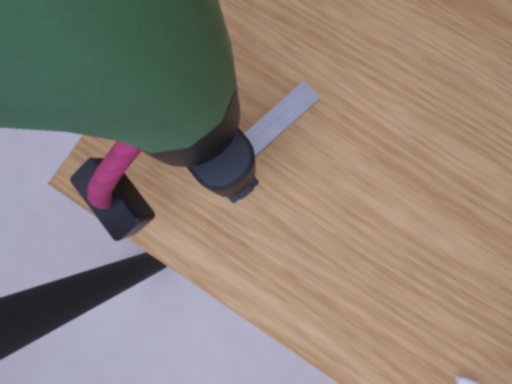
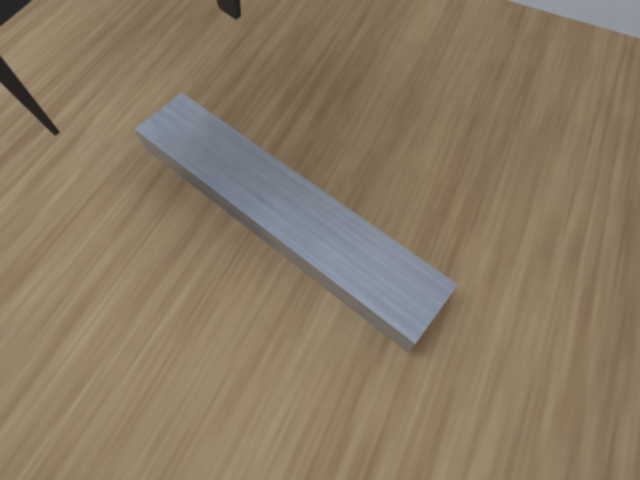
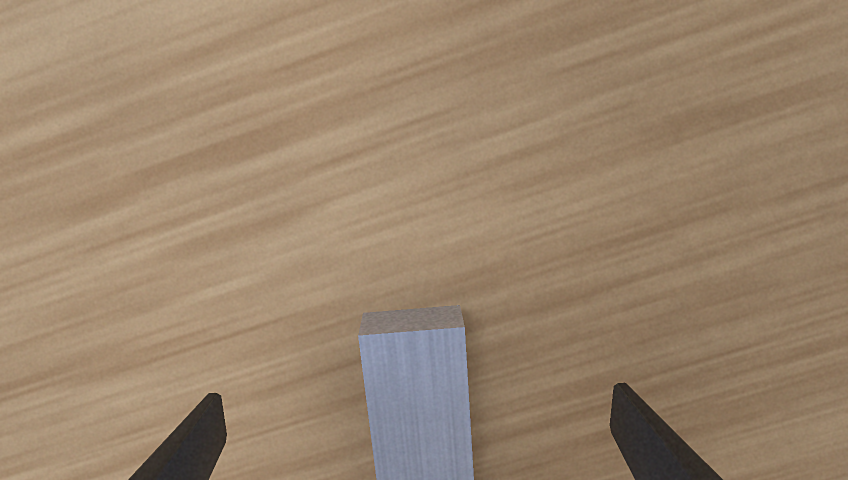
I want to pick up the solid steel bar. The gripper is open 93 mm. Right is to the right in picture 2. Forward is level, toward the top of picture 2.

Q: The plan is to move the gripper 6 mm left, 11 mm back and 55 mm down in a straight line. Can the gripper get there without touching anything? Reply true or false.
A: false
